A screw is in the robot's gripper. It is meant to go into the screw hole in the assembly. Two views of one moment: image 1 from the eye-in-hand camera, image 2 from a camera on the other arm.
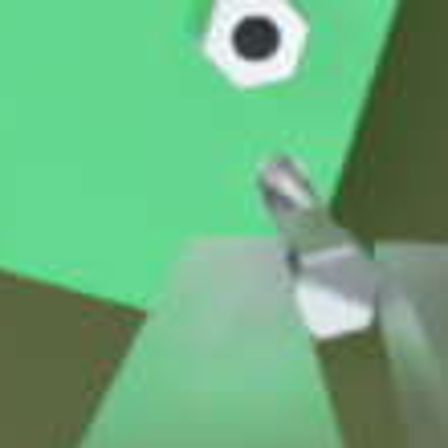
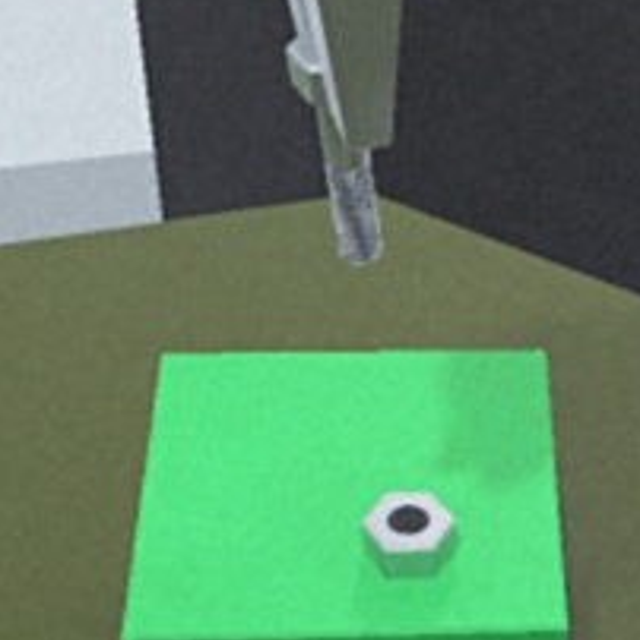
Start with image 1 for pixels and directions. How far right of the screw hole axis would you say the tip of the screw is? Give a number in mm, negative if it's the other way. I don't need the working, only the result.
-0.1
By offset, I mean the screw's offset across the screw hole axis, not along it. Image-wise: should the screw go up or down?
Up
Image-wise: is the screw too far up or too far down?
Too far down
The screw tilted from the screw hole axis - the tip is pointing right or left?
left
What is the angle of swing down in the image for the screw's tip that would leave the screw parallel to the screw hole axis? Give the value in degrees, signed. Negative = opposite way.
3.8
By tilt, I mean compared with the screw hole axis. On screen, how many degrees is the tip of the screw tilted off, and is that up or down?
3.8°, up
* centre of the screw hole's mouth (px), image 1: (256, 38)
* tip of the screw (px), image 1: (280, 178)
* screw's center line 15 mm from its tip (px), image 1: (309, 239)
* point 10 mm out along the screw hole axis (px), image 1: (261, 59)
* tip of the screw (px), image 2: (360, 250)
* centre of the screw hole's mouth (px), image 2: (408, 519)
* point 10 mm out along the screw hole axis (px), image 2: (404, 464)
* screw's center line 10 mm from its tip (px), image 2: (350, 180)
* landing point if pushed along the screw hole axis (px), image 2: (385, 524)
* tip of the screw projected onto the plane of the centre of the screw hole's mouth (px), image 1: (254, 65)
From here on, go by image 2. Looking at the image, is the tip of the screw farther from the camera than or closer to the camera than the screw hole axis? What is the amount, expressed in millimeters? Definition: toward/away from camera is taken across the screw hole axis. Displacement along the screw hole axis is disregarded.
0.6 mm closer
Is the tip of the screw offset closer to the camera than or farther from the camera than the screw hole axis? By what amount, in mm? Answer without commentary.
0.6 mm closer
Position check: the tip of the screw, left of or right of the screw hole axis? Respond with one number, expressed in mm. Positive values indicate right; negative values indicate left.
-3.1
